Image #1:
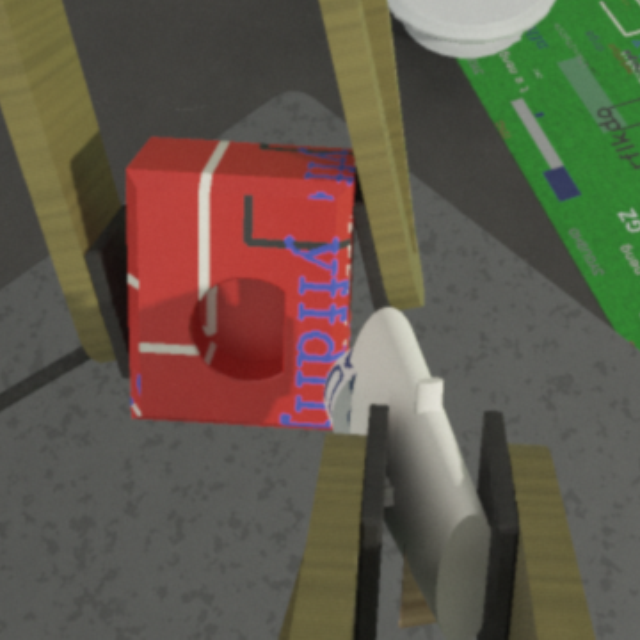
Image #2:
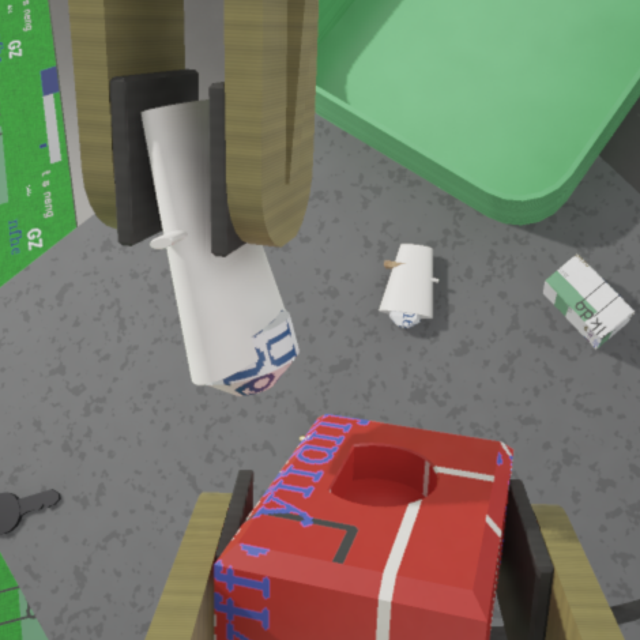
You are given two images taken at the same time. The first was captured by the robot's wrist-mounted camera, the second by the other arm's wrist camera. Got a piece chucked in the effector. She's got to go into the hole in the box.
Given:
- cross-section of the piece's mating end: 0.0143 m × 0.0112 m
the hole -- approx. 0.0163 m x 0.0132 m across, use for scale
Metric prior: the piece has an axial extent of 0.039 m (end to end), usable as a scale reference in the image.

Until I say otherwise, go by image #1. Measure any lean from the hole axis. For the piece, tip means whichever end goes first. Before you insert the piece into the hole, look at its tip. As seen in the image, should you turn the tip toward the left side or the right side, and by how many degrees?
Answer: The right side, 16 degrees

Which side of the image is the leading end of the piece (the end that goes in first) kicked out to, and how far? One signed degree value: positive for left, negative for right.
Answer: 16°

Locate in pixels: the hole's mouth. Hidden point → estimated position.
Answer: (247, 331)

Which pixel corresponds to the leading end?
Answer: (371, 374)

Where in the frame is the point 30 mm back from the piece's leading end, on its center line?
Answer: (438, 520)

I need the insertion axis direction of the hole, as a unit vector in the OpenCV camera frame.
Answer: [0.02, -0.29, 0.96]

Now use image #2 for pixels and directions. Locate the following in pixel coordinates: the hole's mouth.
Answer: (378, 472)

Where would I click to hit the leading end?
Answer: (254, 386)

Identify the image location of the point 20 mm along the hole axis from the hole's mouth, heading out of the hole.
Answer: (386, 335)

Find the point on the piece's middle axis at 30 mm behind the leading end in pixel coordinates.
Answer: (196, 175)

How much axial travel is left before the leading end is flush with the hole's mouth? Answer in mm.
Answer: 10 mm

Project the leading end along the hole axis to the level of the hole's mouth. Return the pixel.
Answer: (253, 452)

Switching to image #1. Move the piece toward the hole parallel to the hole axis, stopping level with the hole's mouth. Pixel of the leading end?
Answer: (374, 336)

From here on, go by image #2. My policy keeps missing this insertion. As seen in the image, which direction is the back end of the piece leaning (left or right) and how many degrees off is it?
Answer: Left, 16 degrees
